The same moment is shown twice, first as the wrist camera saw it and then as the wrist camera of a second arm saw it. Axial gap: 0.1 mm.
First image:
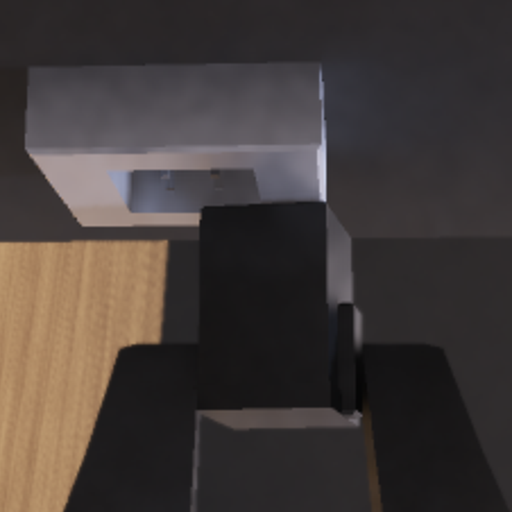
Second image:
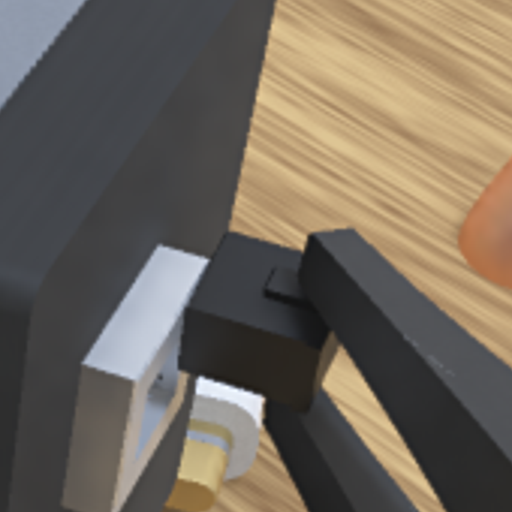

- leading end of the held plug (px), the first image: (278,221)
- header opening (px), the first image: (188,192)
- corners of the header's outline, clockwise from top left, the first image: (106,170), (253,168), (263,211), (130,213)
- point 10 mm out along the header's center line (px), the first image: (187,312)
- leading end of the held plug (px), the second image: (200,299)
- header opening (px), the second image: (162,392)
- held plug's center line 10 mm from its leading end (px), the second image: (278,323)
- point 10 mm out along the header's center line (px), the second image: (239,417)
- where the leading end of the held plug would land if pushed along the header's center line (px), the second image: (199,299)
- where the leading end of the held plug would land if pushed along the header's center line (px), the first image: (278,219)
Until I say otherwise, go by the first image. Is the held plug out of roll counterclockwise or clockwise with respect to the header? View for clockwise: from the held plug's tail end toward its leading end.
counterclockwise
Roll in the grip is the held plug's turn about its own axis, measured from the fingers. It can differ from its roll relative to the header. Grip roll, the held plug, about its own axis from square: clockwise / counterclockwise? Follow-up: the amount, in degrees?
11.7° counterclockwise
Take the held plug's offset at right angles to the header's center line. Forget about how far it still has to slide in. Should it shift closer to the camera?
Yes
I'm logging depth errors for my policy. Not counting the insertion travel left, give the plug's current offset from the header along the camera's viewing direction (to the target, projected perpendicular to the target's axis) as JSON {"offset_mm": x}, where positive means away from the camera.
{"offset_mm": 10}
